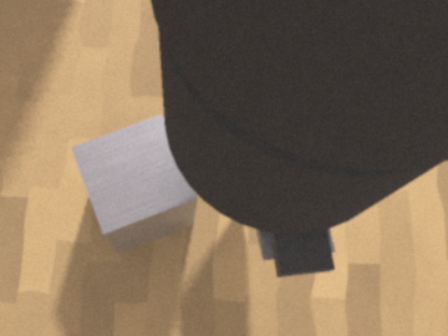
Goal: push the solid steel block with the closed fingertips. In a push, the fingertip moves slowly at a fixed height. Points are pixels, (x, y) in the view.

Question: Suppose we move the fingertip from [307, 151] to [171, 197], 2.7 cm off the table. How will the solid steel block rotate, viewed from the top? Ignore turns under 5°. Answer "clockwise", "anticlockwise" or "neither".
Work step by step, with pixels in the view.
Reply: In the view, it goes mostly left.
The center of mass is at [138, 189]. Projected to the push's height, it's at [136, 184].
The push's line passes below the center of mass.
Pushing left, below the center of mass, turns it clockwise.
Answer: clockwise
